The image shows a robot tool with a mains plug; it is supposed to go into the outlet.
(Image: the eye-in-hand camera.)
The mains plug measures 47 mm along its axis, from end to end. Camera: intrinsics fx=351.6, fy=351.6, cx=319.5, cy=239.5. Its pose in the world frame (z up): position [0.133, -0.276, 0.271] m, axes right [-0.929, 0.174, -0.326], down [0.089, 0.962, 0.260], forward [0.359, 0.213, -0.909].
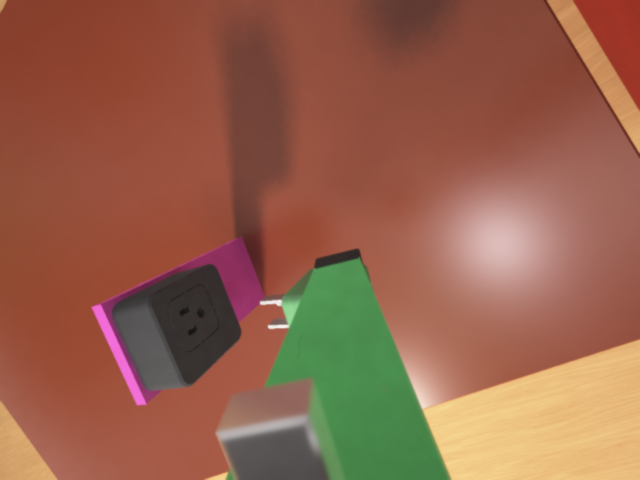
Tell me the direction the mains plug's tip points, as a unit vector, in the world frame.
[1.00, 0.08, -0.06]

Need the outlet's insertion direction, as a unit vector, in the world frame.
[0.99, 0.16, 0.00]

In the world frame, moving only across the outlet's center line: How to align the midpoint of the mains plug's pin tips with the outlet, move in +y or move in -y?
+y

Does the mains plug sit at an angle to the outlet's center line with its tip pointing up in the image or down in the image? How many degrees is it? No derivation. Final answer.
6° up

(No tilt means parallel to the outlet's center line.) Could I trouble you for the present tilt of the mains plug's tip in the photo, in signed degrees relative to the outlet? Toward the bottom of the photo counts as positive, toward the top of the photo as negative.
-6°

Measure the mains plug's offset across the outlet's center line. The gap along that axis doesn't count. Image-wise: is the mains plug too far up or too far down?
Too far down

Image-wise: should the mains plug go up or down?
Up

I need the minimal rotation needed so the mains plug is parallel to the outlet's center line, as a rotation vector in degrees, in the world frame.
[1, -3, 5]

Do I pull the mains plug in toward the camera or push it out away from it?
Push it out away from the camera, 12.6 mm.

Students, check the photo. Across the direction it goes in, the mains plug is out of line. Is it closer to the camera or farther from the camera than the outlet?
Closer

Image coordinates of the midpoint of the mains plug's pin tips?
(272, 306)

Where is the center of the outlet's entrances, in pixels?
(194, 316)

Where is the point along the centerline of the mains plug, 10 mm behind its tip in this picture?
(289, 305)

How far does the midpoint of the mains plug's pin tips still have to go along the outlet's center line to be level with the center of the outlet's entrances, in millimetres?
62.5 mm

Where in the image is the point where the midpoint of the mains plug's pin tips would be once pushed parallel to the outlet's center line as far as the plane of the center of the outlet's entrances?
(179, 325)
